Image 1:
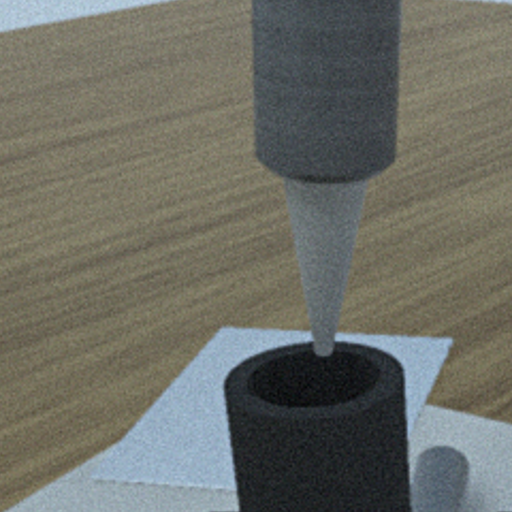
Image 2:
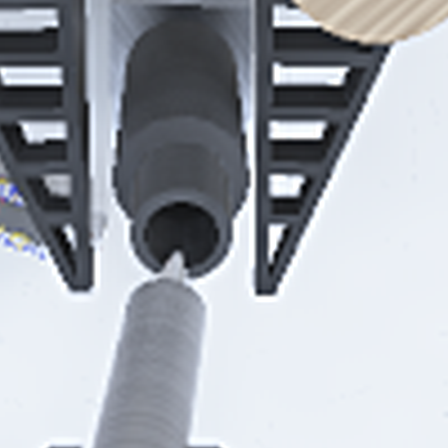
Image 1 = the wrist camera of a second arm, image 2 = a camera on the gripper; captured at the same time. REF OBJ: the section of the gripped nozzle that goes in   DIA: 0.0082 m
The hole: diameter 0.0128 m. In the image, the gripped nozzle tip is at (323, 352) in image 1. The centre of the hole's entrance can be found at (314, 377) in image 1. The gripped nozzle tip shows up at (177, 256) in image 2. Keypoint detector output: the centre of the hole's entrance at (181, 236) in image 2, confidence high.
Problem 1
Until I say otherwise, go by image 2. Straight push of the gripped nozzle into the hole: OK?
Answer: Not yet. Swing the gripped nozzle's tail end 5° right, pivoting on its tip. Move the gripped nozzle 3.3 mm to the near side. Then push it straight in.

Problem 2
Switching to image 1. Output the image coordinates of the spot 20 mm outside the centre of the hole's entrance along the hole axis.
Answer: (296, 172)

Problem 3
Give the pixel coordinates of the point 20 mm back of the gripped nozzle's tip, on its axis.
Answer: (325, 150)

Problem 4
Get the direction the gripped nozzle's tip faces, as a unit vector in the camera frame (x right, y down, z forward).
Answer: [-0.04, 0.88, 0.48]

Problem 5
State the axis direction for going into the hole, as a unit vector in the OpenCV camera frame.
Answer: [0.04, 0.88, 0.47]

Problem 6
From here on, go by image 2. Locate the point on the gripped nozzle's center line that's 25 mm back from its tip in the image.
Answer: (162, 331)

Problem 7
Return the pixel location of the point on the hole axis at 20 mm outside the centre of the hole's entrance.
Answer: (181, 294)

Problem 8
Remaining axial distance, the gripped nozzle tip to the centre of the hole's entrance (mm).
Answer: 1.1 mm

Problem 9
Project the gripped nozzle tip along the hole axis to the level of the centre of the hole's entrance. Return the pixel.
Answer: (177, 253)

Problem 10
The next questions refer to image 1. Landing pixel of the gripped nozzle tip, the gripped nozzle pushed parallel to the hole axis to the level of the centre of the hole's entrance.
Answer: (324, 362)

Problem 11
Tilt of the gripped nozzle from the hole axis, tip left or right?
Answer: Left

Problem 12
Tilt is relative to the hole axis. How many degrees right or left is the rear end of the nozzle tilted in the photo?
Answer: 5° right.
